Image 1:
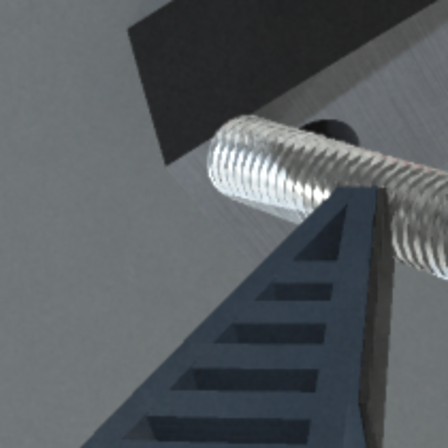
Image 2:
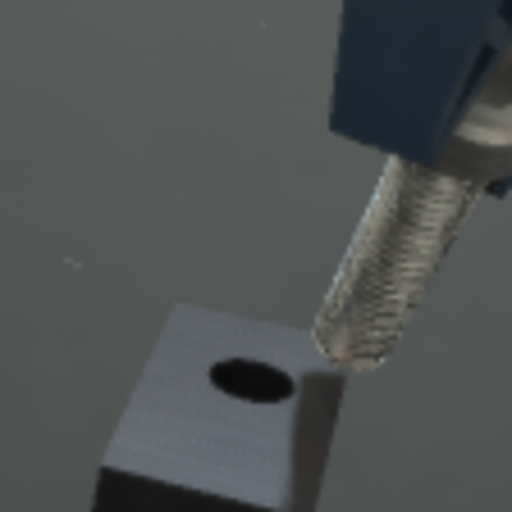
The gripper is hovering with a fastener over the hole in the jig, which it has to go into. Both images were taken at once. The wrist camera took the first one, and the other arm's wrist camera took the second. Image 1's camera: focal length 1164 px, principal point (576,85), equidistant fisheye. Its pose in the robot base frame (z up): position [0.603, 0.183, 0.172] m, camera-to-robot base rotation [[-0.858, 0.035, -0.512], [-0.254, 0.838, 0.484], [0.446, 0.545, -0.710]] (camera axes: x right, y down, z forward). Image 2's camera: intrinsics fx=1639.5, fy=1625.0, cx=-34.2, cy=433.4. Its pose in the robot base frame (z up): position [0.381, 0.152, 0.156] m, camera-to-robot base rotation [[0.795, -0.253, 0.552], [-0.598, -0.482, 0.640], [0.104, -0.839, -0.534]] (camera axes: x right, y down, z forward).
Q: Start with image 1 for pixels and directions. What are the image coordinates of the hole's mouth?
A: (319,154)
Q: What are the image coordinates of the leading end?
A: (240,156)
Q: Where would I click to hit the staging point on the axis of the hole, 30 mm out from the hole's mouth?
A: (385,288)
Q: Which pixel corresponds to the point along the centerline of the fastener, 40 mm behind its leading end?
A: (436,221)
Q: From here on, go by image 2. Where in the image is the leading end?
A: (351,339)
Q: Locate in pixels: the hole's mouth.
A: (251,380)
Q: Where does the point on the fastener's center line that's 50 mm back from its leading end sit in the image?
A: (459,128)
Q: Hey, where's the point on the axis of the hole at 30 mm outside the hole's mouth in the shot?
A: (295,194)
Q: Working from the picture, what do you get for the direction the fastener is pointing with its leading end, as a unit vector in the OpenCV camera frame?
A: [-0.05, 0.46, 0.89]
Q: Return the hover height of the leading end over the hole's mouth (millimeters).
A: 6.0 mm
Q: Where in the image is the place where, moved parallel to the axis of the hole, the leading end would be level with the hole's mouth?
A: (342,373)
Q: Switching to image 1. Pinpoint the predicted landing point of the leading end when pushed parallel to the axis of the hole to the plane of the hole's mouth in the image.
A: (230,131)
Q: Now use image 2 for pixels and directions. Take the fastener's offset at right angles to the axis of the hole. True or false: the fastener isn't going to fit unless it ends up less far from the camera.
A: True
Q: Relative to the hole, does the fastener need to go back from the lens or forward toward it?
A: Forward toward the lens, 8.4 mm.
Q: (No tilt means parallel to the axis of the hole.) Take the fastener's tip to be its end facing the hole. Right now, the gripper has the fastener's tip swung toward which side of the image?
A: Left
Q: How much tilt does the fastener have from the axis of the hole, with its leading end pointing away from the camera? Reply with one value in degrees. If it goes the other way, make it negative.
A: 29.7
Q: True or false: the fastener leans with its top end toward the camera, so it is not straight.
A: True
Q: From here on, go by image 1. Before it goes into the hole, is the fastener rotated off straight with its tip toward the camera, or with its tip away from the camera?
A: It's rotated with its tip away from the camera.
